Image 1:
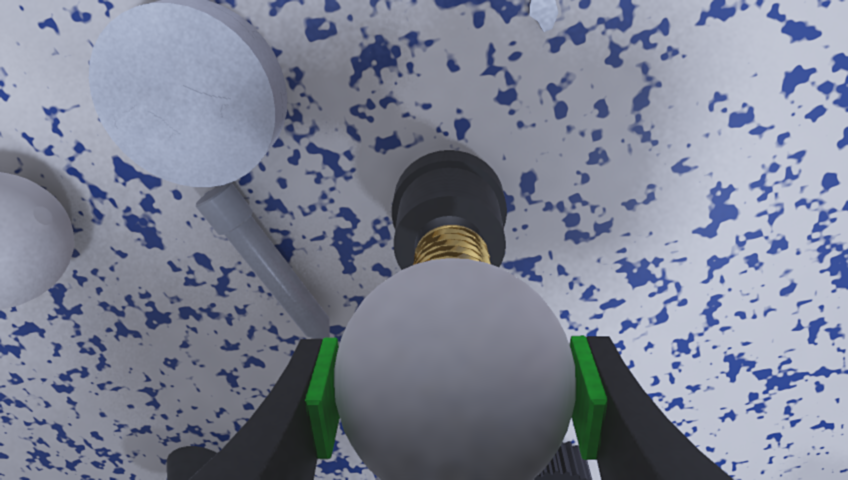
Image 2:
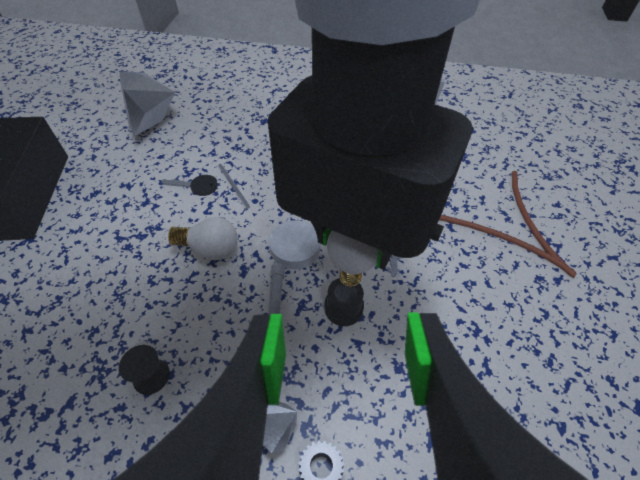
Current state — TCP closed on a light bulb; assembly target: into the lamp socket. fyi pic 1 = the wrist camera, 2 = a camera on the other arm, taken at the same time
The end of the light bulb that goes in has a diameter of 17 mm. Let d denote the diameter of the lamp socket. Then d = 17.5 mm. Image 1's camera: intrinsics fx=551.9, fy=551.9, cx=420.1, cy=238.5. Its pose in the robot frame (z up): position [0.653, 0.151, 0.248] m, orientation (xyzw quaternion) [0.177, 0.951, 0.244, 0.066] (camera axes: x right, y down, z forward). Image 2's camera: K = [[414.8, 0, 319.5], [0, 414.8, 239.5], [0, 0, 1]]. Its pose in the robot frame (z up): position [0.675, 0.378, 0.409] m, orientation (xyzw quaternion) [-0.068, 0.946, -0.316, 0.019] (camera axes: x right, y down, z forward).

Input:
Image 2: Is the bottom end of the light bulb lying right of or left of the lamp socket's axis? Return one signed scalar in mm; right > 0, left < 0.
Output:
2.3

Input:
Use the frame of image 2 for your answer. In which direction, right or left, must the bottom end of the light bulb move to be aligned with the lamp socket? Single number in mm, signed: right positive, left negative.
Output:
-2.3

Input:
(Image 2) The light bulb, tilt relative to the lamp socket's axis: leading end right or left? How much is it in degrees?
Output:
0°

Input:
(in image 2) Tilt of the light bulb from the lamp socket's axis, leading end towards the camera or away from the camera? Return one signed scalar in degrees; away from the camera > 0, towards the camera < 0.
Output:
-2

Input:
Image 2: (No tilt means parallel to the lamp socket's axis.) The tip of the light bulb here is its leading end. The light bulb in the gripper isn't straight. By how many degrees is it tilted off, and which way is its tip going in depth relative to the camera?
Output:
2°, tip toward the camera

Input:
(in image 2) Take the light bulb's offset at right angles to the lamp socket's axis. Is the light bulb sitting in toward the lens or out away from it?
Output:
out
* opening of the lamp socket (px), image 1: (449,247)
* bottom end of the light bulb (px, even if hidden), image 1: (451,256)
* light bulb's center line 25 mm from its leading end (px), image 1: (452,324)
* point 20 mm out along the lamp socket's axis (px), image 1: (450,293)
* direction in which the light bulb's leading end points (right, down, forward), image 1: [0.04, -0.46, 0.89]
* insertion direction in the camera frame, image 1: [0.04, -0.49, 0.87]
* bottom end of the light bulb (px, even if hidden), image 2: (350,277)
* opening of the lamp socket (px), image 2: (345,292)
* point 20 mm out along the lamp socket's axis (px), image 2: (347,279)
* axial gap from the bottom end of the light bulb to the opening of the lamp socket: 14.1 mm
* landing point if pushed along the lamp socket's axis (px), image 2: (349,287)
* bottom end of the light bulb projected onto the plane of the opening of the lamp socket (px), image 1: (450,227)
